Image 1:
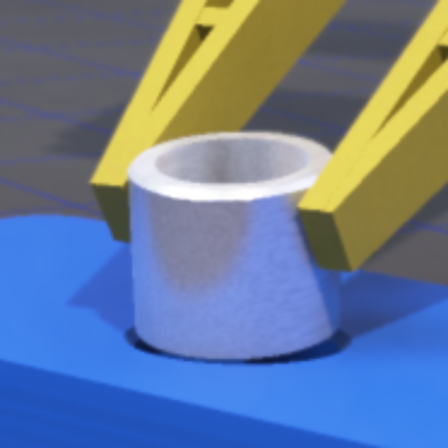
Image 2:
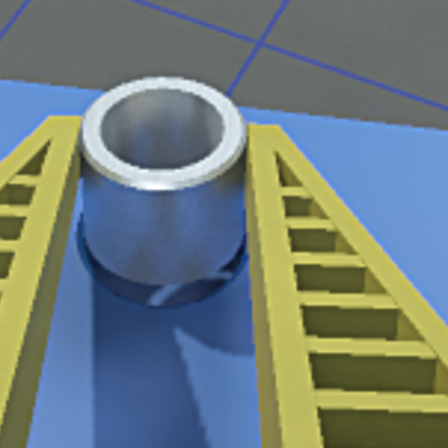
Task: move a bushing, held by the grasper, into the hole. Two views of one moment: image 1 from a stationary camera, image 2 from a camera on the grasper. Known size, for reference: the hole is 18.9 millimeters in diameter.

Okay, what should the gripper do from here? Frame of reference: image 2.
Swing the bushing's upper end 8° closer to the camera, pivoting on its bottom. Then guide it straight in.
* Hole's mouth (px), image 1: (237, 338)
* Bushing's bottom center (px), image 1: (238, 322)
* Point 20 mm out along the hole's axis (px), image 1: (242, 118)
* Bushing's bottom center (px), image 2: (164, 226)
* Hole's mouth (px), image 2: (164, 234)
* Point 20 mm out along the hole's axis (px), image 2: (165, 122)
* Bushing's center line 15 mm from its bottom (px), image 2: (162, 129)
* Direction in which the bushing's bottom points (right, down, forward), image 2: [0.01, 0.75, 0.66]
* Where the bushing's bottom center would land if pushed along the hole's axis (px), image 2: (164, 234)
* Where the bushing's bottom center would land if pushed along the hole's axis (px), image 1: (237, 338)
